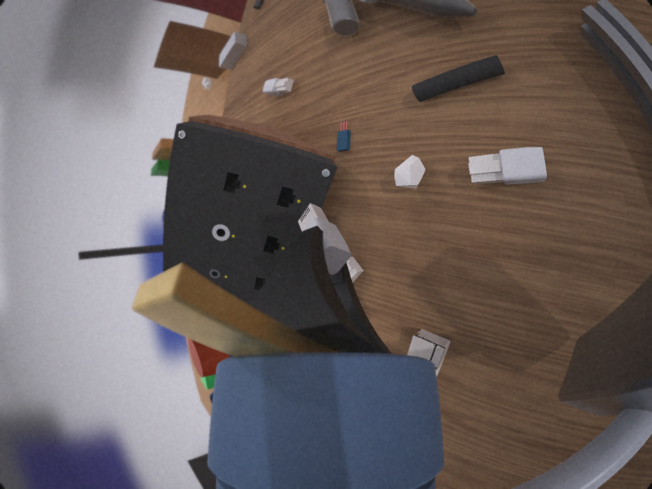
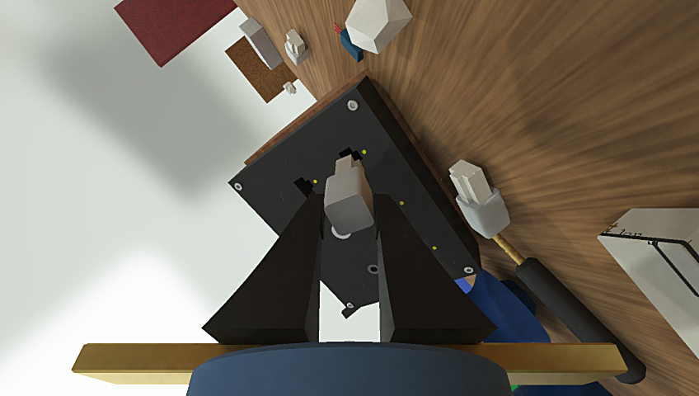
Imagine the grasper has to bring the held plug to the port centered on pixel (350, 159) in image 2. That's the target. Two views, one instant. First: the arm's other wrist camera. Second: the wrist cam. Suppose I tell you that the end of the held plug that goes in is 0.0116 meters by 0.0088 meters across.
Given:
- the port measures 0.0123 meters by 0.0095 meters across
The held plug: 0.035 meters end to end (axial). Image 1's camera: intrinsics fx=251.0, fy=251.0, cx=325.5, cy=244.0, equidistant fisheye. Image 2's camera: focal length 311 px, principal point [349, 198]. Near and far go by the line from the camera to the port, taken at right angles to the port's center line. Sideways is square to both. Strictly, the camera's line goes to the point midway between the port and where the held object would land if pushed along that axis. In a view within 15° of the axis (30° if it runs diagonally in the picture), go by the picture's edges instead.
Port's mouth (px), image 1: [285, 197]
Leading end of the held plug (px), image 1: [309, 214]
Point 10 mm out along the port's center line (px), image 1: [285, 203]
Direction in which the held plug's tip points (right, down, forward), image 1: [-0.31, -0.62, 0.72]
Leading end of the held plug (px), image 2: [349, 169]
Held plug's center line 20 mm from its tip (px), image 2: [349, 193]
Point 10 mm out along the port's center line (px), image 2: [346, 168]
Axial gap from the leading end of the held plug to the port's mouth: 29 mm
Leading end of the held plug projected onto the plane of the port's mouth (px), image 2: [363, 141]
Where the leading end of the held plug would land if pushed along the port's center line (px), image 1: [305, 195]
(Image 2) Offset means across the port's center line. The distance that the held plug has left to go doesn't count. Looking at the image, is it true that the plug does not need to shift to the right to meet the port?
Yes
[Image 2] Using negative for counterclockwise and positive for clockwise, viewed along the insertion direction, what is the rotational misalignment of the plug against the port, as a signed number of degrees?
+13°
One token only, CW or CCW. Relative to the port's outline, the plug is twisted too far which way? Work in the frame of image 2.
CW
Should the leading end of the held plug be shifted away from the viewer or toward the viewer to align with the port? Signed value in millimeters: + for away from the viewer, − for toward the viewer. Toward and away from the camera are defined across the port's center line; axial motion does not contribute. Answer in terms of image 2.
12
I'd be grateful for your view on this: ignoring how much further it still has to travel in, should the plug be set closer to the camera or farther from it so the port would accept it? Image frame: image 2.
farther
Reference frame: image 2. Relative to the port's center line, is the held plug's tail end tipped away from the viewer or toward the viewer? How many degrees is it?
Toward, 9°
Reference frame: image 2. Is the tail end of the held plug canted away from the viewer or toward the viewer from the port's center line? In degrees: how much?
Toward, 9°
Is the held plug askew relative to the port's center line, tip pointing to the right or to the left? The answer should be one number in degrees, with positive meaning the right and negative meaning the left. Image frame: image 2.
-11
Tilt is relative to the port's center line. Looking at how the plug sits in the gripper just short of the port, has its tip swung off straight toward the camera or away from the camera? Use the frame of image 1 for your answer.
Its tip has swung 10° toward the camera.
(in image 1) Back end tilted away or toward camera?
away
